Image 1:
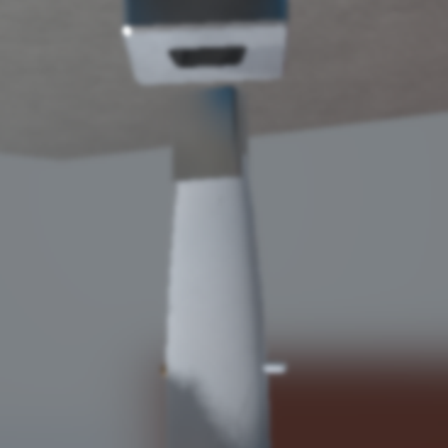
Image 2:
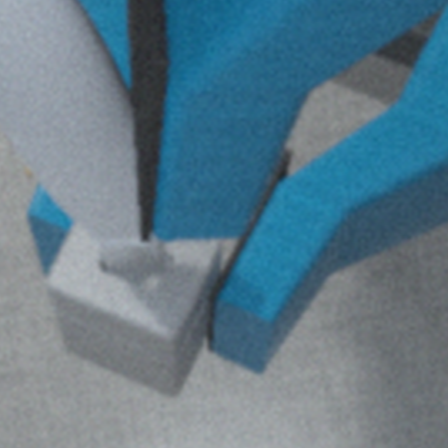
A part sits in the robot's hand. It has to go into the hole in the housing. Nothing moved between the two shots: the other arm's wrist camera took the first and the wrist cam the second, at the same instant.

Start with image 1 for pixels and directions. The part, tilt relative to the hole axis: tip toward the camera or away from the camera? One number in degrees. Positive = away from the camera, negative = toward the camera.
-10
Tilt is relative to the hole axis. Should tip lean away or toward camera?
away
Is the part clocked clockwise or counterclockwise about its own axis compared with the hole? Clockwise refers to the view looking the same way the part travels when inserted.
counterclockwise
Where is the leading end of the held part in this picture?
[211, 93]
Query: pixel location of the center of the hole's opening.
[207, 57]
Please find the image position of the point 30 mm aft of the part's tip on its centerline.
[216, 401]
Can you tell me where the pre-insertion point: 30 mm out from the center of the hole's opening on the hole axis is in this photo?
[215, 359]
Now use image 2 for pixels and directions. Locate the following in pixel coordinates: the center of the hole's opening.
[133, 260]
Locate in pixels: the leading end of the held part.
[134, 247]
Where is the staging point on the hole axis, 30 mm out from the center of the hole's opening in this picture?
[117, 124]
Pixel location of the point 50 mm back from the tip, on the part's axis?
[36, 56]
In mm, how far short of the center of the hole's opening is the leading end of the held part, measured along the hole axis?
3.9 mm
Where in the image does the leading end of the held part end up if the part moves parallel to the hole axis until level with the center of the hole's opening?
[135, 262]
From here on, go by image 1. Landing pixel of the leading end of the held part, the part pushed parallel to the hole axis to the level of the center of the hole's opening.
[210, 57]
